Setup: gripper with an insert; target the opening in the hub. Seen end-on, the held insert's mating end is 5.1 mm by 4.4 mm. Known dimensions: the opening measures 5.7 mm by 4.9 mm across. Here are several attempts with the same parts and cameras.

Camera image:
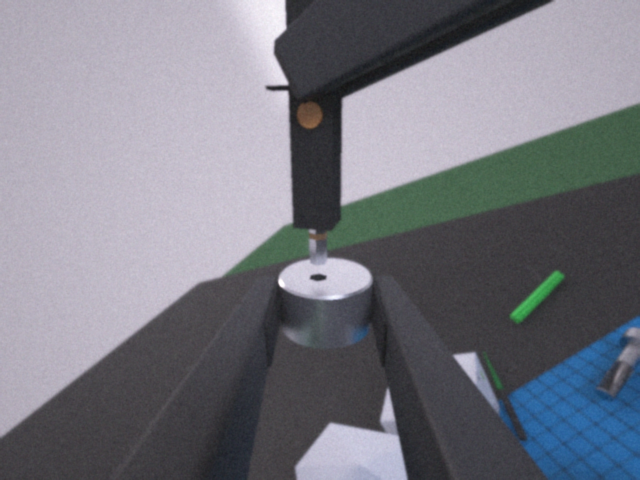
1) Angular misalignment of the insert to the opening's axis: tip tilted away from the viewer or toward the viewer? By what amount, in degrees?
0°
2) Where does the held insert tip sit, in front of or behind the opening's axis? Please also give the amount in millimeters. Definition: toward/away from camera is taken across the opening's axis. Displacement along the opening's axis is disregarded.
1.1 mm in front
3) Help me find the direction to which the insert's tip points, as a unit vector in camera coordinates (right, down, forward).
[0.01, 0.95, 0.32]
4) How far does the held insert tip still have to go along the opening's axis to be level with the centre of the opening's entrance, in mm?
5.3 mm

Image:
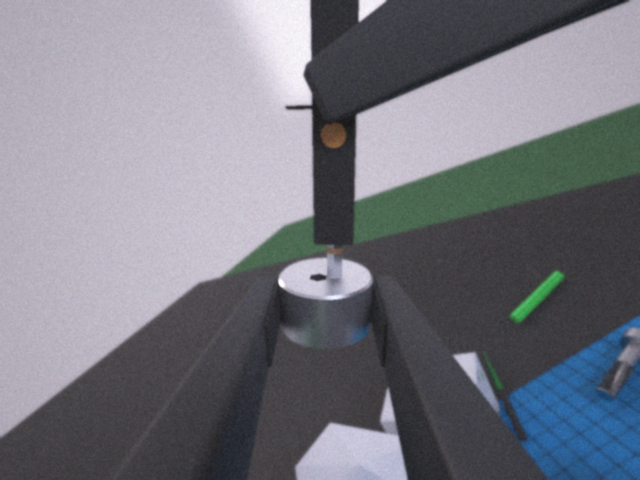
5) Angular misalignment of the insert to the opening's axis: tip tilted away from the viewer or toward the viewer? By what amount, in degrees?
0°
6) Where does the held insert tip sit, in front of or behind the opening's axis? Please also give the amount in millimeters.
0.1 mm in front
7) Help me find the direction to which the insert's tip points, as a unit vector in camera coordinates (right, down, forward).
[0.01, 0.95, 0.32]
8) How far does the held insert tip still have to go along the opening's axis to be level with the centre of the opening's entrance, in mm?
0.7 mm
